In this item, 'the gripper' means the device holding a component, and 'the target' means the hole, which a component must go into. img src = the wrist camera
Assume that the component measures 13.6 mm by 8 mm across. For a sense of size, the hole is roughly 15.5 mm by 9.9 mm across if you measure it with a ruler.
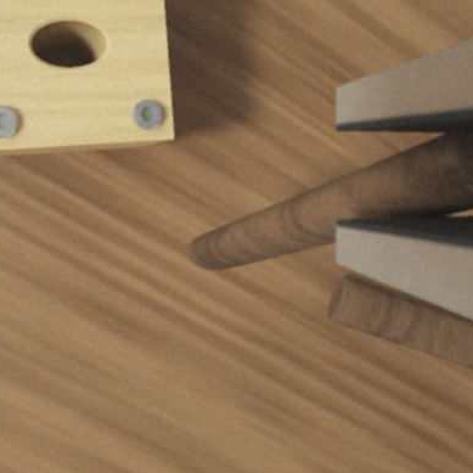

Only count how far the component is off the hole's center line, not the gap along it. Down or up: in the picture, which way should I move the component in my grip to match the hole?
up
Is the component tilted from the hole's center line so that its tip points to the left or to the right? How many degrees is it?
2 deg left
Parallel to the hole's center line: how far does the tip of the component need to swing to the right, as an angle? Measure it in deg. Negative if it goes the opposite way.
2
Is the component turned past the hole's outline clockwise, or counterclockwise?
clockwise
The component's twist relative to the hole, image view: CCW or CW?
CW
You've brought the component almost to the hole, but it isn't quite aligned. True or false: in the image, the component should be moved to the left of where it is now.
True
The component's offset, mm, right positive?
29.4 mm
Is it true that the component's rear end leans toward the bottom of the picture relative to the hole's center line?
no
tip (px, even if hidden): (216, 251)
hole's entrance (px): (69, 43)
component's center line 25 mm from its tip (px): (259, 237)
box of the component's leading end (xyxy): [188, 236, 242, 267]
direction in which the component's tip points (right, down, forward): [-0.36, 0.21, 0.91]
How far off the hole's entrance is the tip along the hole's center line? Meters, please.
Unclear from nearly end-on: probably 0.0000 to 0.0120 m. A look from the side would help.
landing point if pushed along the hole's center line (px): (206, 248)
